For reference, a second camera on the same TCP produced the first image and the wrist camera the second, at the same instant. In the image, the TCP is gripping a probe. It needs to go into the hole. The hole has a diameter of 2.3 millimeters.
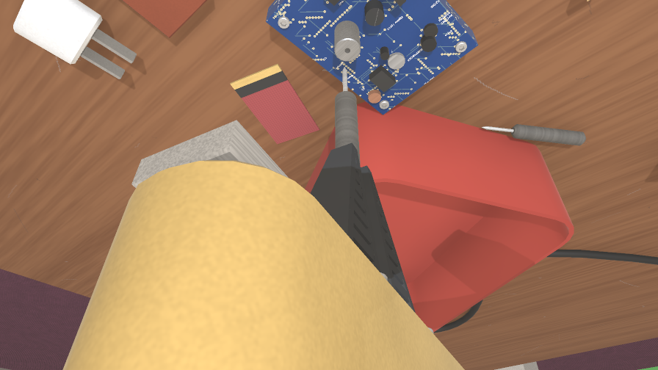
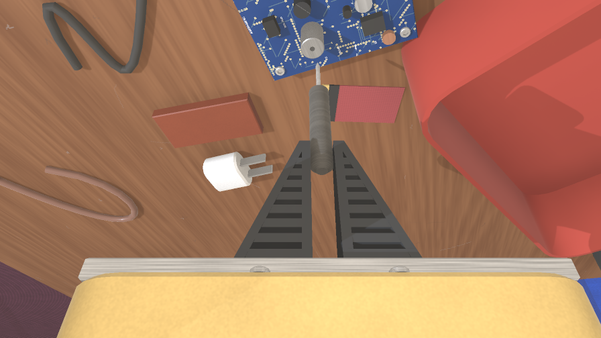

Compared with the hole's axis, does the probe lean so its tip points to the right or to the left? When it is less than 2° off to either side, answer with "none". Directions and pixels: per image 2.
none
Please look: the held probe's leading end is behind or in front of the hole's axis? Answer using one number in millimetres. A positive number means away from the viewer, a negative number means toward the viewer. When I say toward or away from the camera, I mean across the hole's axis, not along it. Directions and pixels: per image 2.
2.7
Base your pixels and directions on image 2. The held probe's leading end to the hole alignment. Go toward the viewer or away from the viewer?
Toward
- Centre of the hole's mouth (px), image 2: (312, 48)
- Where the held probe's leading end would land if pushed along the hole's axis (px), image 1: (344, 57)
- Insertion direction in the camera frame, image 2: [0.00, -0.77, 0.64]
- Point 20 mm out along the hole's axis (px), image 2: (313, 76)
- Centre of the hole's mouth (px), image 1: (347, 50)
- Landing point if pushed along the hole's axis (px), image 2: (317, 53)
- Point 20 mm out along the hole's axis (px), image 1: (348, 80)
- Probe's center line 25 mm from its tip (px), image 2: (319, 99)
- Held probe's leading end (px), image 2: (317, 62)
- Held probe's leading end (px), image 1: (344, 67)
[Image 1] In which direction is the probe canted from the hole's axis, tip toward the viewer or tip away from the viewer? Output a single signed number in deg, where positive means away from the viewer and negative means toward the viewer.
0
